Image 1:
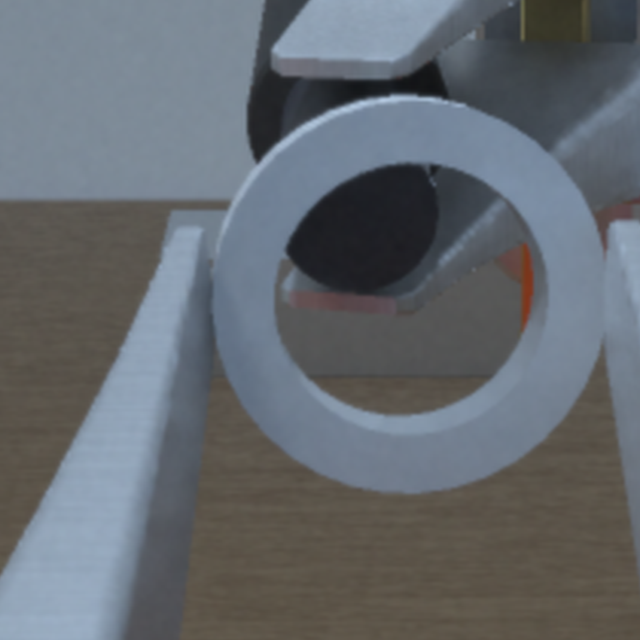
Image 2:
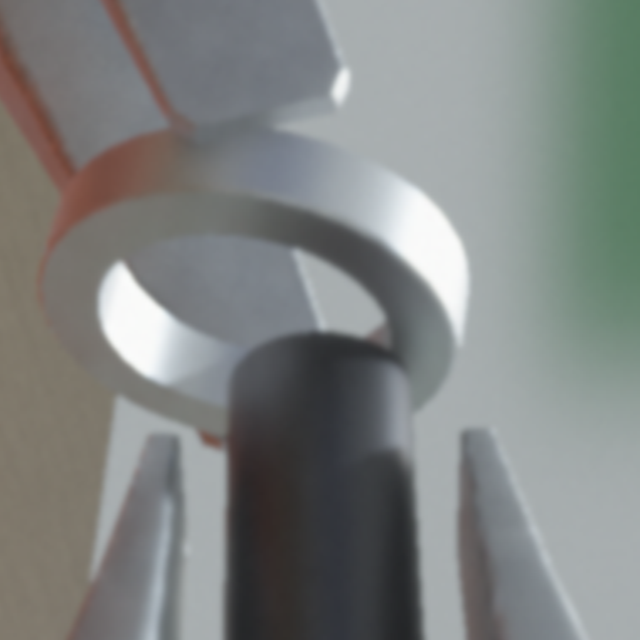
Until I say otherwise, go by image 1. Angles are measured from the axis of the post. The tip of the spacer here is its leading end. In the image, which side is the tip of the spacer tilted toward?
Left
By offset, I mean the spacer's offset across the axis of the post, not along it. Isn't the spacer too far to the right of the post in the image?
Yes
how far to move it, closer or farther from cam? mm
closer, 5.7 mm
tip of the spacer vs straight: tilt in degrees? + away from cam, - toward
+9°
